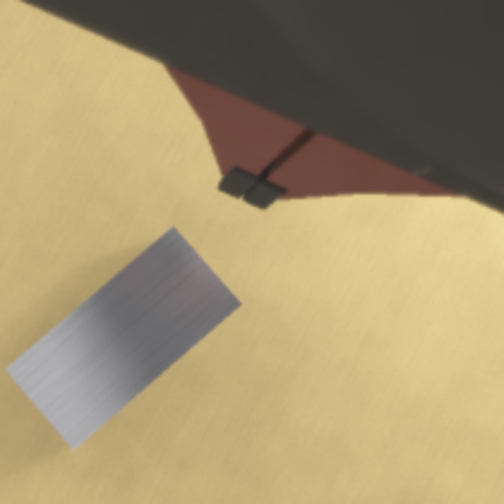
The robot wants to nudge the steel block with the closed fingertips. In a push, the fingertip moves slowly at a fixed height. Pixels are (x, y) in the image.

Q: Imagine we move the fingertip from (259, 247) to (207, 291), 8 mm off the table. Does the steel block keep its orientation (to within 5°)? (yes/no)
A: yes
